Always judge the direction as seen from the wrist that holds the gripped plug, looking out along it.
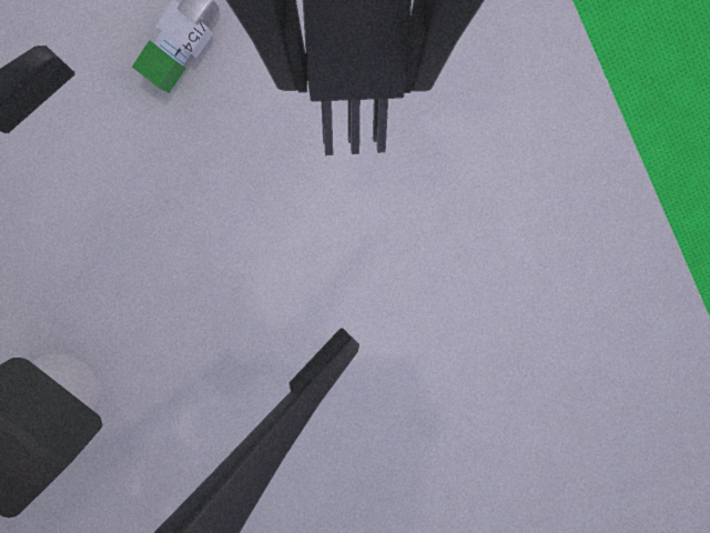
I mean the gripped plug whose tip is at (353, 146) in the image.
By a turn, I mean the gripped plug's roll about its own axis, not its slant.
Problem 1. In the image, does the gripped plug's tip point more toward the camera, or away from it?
away

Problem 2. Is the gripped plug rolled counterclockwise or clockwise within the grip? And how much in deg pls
7 deg counterclockwise

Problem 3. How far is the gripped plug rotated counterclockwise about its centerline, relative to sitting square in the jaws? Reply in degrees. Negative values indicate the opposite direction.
7
